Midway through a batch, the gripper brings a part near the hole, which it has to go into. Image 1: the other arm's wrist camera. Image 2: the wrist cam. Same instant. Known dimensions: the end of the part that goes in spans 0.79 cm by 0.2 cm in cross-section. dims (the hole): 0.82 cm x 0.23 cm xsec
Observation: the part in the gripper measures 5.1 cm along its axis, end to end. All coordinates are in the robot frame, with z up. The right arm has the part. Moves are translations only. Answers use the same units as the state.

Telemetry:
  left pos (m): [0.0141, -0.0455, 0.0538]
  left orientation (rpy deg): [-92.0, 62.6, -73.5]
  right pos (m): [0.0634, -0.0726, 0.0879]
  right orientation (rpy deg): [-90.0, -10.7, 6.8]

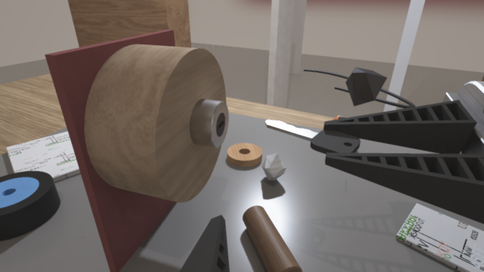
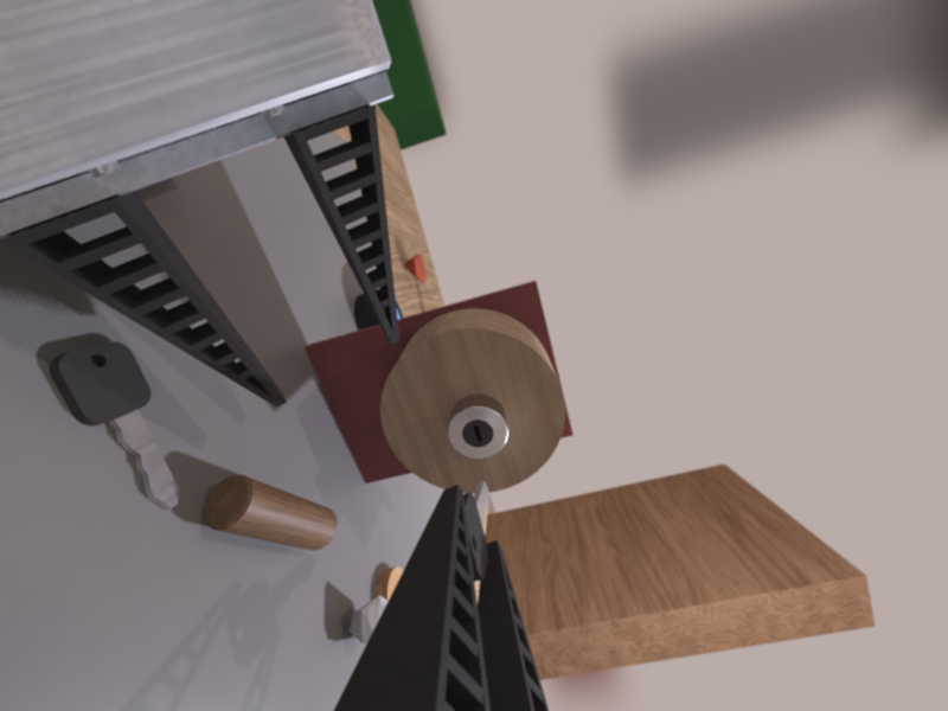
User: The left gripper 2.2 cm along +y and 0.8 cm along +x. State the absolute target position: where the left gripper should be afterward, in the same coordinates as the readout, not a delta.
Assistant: [0.0221, -0.0235, 0.0538]
